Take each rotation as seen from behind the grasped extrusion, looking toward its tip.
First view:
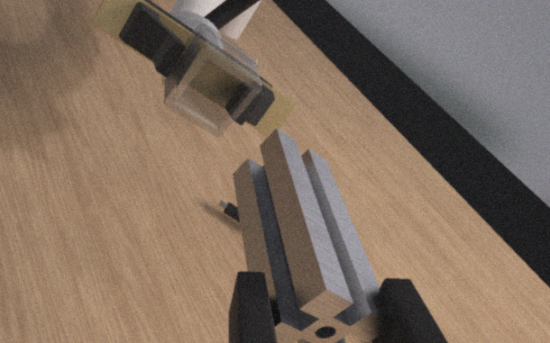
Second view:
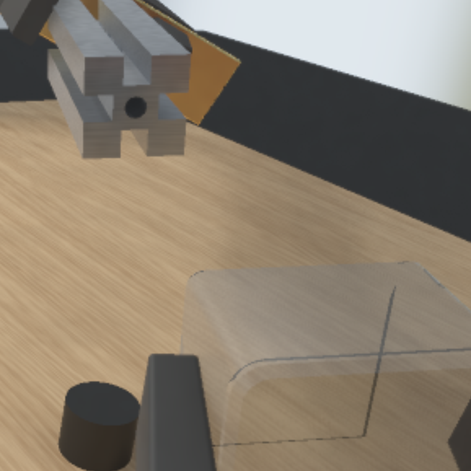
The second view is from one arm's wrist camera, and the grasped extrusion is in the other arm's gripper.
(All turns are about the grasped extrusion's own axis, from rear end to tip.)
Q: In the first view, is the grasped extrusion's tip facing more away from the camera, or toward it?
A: Away

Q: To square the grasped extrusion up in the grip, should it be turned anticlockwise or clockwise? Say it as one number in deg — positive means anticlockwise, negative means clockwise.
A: 30.9
